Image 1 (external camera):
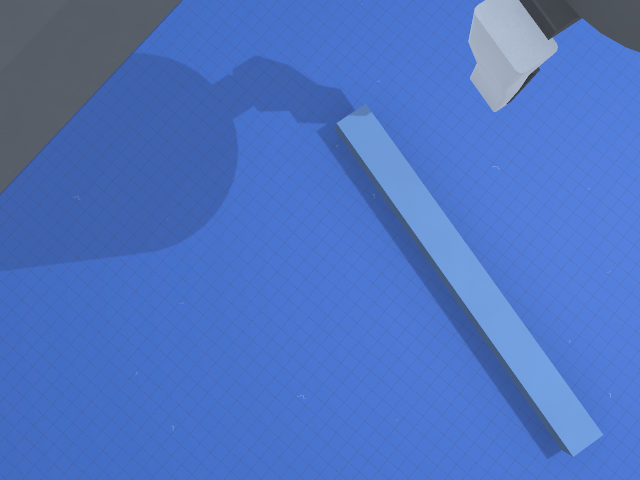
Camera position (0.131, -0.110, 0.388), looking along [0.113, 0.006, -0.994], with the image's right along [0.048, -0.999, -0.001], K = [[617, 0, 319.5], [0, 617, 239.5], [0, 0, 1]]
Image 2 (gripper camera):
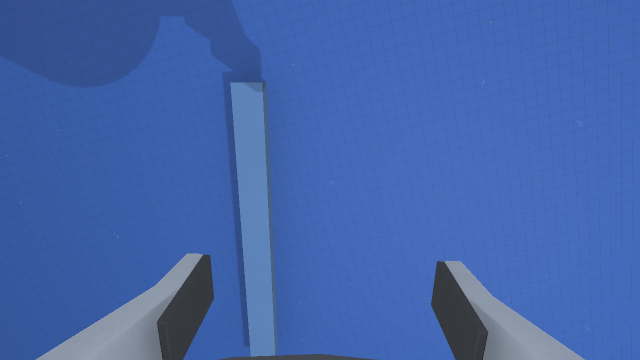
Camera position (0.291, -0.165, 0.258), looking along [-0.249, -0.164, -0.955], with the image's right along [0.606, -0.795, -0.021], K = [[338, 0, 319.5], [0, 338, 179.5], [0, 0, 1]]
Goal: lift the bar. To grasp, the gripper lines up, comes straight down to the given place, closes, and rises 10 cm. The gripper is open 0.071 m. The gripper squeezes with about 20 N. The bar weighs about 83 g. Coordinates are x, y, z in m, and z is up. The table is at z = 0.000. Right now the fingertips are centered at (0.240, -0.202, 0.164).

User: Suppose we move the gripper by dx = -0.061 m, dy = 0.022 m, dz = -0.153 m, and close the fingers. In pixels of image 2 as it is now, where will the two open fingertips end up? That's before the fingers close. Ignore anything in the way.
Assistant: (211, 204) and (301, 206)

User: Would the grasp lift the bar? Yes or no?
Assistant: Yes
